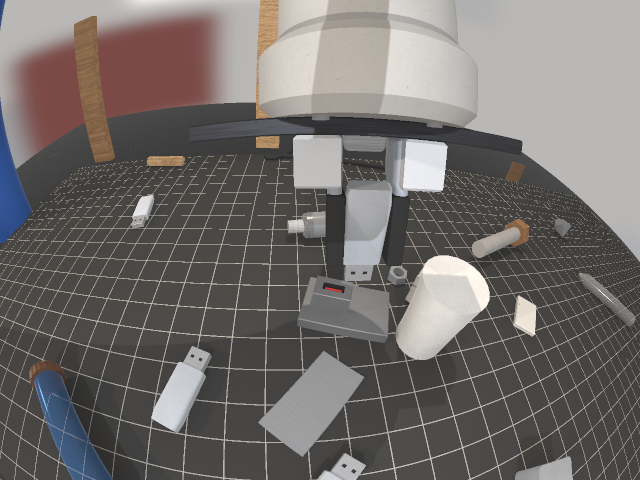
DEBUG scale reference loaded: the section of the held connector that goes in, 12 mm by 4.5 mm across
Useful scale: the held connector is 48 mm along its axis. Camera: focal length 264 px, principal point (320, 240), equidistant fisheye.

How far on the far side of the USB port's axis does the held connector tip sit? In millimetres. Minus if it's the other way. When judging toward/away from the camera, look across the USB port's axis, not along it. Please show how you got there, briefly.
Tip at (357, 277), USB port at (333, 287)
Gap along the axis ≈ 26.0 mm
Pushed straight in, it lands at (347, 309)
Its miss has a component of 18.0 px closer to the camera
Scale that way ≈ 1.42 px/mm
Offset = 18.0 / 1.42 = 12.7 mm
So: -12.7
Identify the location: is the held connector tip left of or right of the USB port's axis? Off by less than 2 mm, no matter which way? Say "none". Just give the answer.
Right
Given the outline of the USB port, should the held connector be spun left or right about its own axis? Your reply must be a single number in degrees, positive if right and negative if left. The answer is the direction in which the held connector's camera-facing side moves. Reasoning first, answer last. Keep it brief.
Across its tip, its midline runs from (344, 277) to (369, 277)
Matched to the USB port, that would run from (344, 275) to (370, 279)
So it's rolled about 11° right
So: -11
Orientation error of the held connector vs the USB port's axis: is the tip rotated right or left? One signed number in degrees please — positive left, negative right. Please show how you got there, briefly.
Tip at (357, 277)
30 mm back along its center line: (364, 226)
If it were straight, that would be at (371, 225)
The difference has a component of 6.4 px left
At about 2.58 px/mm, that's 6.4 / 2.58 = 2.5 mm
Its tail end leans asin(2.5 / 30) = 5° that way, so its tip points right
So: -5
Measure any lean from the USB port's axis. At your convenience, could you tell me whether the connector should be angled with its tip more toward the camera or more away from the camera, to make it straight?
Toward
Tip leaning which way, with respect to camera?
Away from the camera.
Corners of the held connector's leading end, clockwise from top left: (344, 273), (369, 273), (370, 280), (344, 281)
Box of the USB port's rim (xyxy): [322, 282, 345, 293]
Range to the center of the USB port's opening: 15.1 cm
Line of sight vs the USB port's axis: 40°
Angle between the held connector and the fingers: 18°
